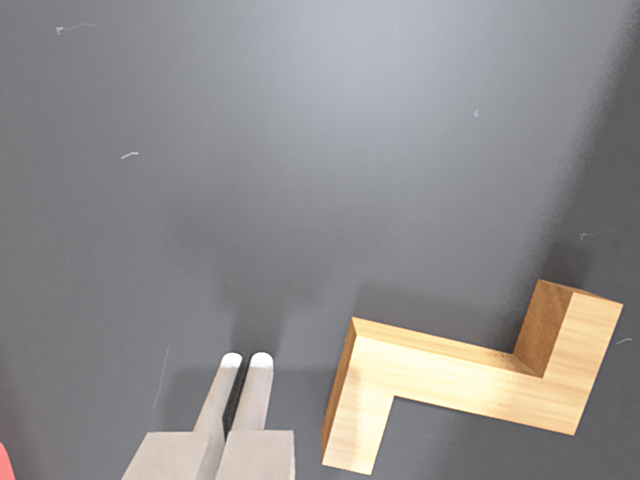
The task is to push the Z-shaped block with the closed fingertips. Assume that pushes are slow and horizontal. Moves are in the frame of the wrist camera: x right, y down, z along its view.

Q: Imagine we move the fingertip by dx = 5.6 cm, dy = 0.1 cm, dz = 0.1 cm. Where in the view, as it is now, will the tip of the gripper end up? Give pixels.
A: (384, 367)

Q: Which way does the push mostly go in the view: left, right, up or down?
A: right

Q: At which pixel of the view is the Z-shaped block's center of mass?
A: (457, 373)

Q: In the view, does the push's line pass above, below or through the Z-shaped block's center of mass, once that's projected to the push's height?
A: Through it

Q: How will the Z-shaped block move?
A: It slides along with almost no turn.
